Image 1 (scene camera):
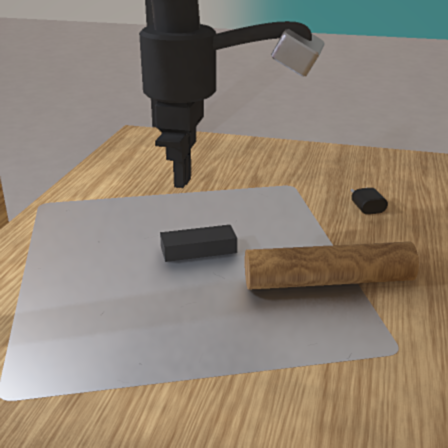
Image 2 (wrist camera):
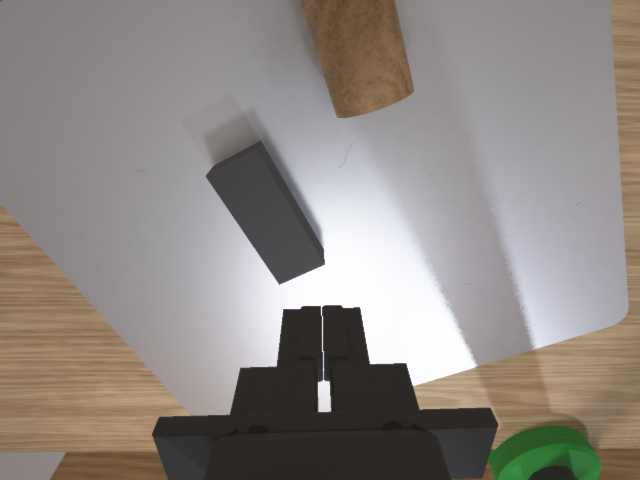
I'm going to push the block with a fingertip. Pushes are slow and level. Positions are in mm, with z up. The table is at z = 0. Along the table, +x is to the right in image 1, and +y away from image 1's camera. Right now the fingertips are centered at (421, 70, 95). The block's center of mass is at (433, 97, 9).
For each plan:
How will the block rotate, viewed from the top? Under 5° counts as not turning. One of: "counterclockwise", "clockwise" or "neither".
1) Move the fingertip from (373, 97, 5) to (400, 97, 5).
neither
